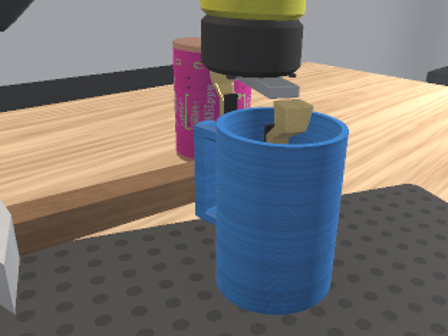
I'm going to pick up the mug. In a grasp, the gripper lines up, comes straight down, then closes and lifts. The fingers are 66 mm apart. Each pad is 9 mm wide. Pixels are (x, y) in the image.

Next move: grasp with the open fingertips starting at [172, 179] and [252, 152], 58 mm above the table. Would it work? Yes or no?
Yes
